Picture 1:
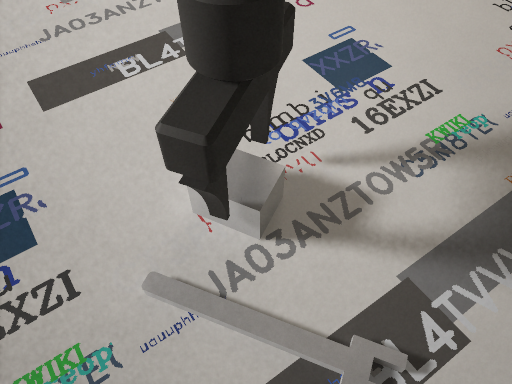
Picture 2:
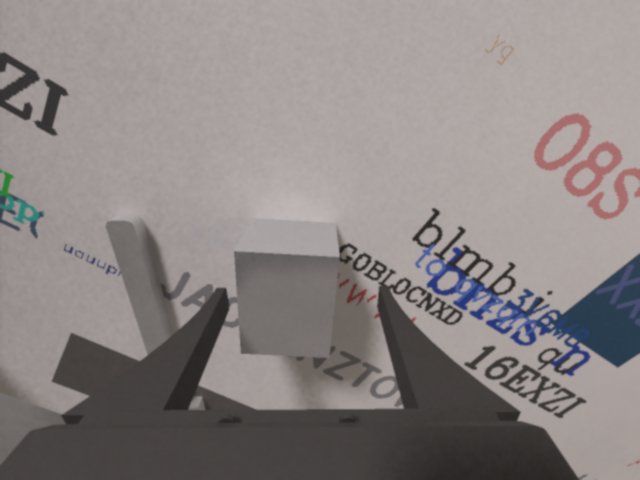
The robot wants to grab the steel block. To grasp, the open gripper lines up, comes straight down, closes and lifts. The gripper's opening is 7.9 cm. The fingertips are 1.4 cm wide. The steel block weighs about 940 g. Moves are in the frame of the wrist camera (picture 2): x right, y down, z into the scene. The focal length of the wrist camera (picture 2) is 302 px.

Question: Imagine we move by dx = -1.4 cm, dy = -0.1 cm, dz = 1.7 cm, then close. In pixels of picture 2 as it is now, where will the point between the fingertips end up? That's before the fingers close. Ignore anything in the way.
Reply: [281, 288]

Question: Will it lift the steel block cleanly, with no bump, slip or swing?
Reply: Yes

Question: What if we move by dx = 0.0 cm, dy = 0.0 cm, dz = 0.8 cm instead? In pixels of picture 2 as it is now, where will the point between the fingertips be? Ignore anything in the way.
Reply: [303, 294]

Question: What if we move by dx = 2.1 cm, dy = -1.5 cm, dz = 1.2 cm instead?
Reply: [340, 266]
